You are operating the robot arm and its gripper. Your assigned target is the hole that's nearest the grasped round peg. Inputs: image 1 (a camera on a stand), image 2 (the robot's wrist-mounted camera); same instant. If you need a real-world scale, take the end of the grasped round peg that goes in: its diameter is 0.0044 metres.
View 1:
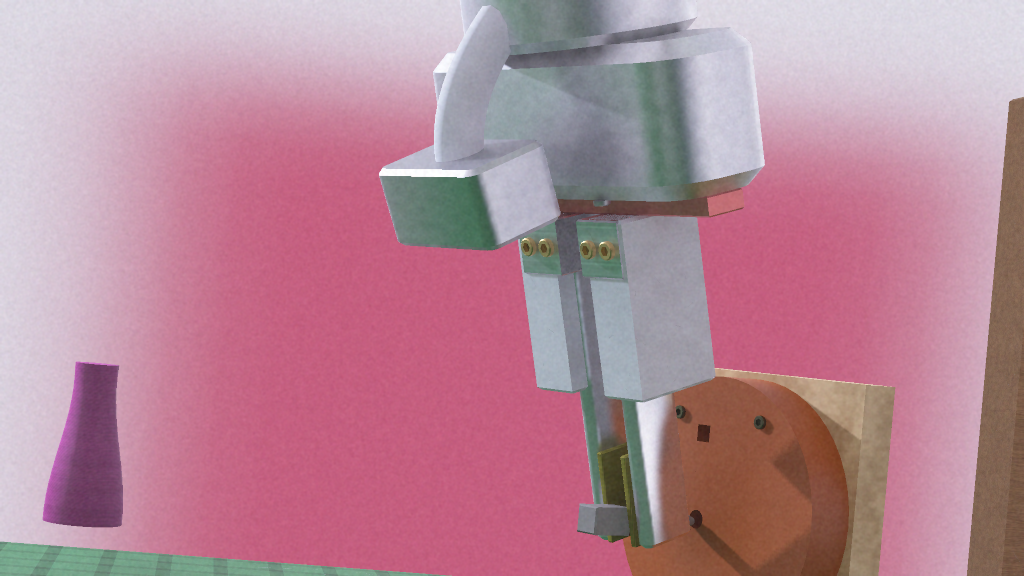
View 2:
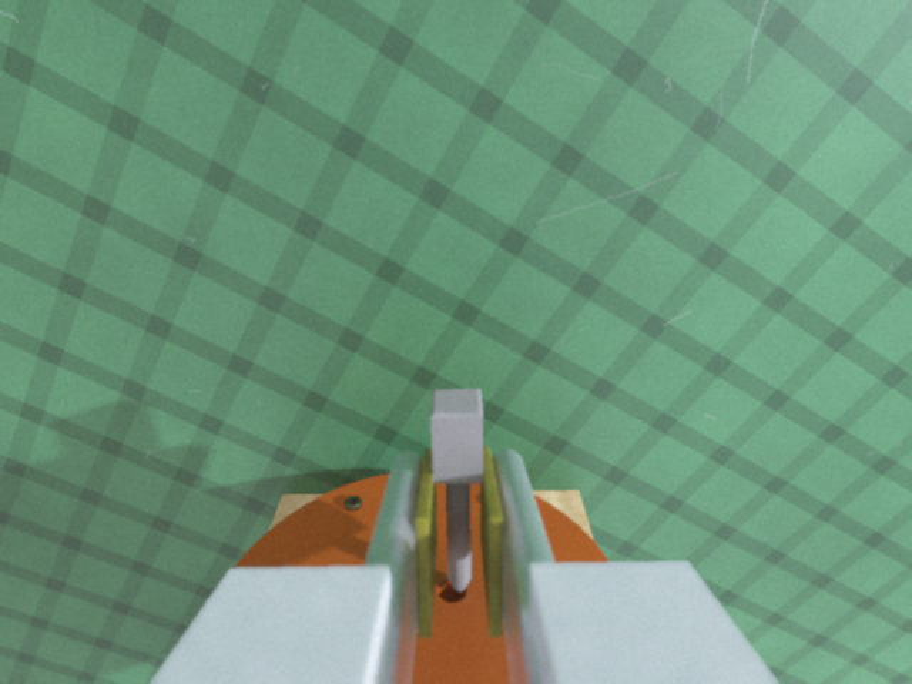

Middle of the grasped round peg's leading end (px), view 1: (691, 521)
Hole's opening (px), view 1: (695, 519)
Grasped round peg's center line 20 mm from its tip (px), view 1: (644, 520)
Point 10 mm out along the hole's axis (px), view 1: (672, 518)
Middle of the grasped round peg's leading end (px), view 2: (459, 586)
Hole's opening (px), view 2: (452, 590)
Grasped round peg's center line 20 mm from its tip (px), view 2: (458, 510)
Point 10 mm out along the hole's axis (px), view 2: (451, 553)
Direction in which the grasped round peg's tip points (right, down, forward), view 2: [0.01, 0.90, 0.44]
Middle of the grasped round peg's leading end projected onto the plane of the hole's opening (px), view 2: (459, 587)
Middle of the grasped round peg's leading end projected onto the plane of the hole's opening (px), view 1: (692, 521)

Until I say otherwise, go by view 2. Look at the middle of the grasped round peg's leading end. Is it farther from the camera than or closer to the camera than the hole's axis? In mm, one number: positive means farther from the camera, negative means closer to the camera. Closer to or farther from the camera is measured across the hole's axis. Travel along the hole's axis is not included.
+1

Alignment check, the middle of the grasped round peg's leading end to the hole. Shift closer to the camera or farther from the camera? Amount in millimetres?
1 mm closer

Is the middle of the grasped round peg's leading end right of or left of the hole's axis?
Right

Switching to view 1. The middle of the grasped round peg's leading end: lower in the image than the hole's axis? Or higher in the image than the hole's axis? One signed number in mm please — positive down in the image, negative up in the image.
+1
